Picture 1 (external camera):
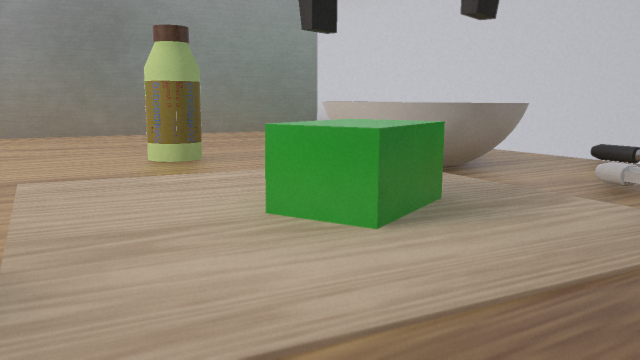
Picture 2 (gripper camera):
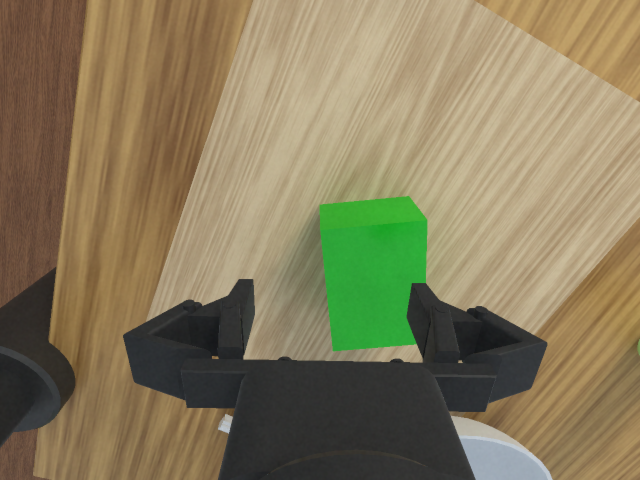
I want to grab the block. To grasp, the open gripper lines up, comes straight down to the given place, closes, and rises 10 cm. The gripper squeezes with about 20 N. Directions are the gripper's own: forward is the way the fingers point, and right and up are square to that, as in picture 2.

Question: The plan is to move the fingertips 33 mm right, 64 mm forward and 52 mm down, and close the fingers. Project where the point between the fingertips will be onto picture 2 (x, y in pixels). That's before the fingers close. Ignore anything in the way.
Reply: (373, 311)

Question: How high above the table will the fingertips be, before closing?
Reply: 20 mm

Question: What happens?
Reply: It's held firmly, and lifts cleanly.

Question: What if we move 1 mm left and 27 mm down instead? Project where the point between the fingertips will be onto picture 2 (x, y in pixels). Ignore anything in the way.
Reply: (328, 347)

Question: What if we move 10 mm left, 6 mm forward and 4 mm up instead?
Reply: (310, 284)

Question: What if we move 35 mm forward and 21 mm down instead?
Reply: (328, 295)

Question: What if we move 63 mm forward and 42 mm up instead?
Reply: (331, 171)

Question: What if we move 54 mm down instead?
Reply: (326, 388)

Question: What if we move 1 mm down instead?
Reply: (331, 300)

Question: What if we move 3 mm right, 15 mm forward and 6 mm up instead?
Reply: (336, 269)

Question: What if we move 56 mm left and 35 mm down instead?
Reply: (212, 358)
